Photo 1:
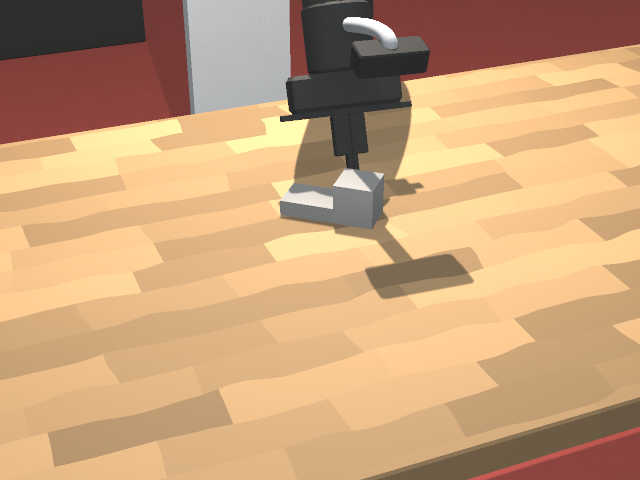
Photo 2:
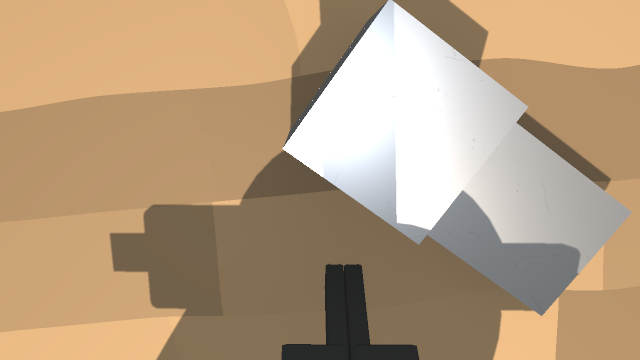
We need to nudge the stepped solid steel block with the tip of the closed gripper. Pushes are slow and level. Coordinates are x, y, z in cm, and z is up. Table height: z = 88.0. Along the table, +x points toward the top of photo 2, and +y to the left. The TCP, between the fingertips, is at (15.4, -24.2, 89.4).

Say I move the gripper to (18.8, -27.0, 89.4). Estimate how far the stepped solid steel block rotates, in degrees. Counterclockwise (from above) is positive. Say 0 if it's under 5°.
20
